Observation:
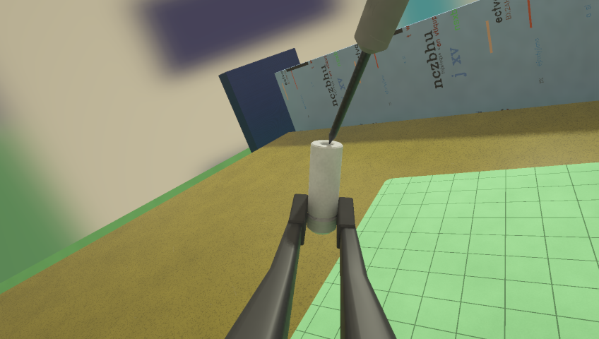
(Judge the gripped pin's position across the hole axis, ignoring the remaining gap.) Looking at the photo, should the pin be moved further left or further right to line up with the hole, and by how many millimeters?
Further left, 1 mm
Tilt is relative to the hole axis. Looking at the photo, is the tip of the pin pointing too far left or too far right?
It's pointing too far left.
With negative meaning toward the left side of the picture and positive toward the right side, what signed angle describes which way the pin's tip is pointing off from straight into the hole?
-13°
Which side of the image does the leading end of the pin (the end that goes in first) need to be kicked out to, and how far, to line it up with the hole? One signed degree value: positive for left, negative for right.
-13°
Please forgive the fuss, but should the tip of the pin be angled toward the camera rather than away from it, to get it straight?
Yes
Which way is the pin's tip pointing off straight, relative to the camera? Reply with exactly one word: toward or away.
away
